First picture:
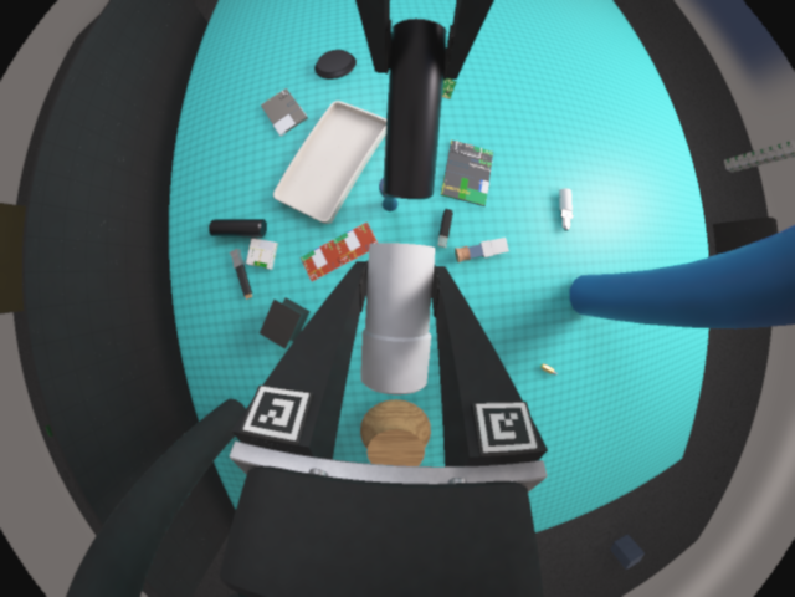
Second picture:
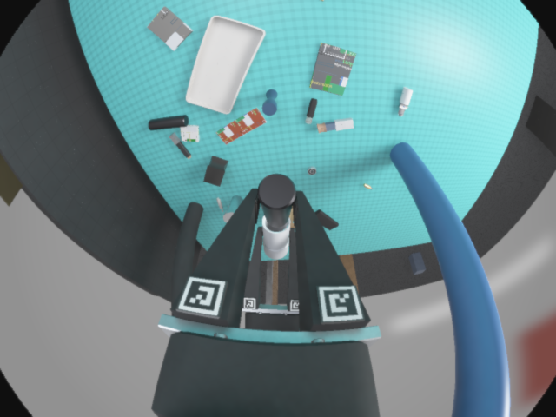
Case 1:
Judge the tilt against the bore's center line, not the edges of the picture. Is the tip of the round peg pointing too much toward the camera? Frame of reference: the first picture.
No
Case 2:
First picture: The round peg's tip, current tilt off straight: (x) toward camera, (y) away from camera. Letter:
y
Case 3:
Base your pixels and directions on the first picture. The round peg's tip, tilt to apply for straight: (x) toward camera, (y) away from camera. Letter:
x
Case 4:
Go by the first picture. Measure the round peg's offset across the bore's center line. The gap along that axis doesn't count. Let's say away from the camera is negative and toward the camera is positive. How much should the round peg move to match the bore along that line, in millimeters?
-11 mm
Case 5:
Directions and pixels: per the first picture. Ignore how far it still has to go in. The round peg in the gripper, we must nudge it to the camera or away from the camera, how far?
Away from the camera, 11 mm.
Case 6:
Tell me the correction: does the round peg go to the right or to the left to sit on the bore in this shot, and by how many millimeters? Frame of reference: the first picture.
To the left, 1 millimeter
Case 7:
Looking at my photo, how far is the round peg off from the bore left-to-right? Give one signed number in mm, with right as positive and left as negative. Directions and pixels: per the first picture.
+1 mm
